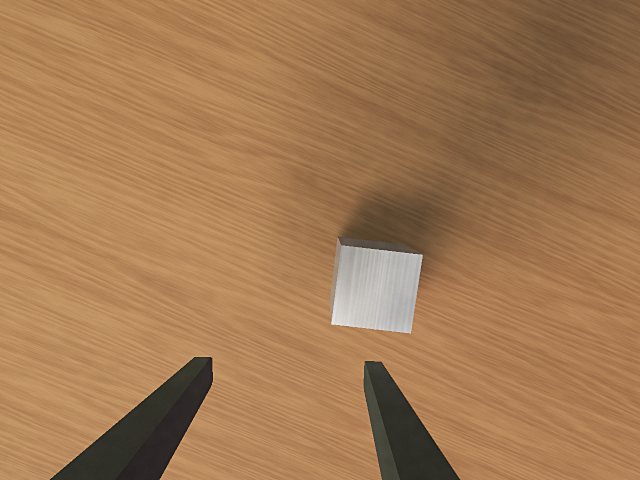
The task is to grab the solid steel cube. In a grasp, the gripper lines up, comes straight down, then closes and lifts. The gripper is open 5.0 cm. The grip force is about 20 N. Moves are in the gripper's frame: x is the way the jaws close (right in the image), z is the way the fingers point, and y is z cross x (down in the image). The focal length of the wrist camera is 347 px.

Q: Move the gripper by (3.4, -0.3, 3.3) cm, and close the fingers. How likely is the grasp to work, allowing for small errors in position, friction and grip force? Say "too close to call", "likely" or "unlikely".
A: too close to call

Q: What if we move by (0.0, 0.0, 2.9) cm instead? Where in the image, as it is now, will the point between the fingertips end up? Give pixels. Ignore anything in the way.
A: (295, 337)
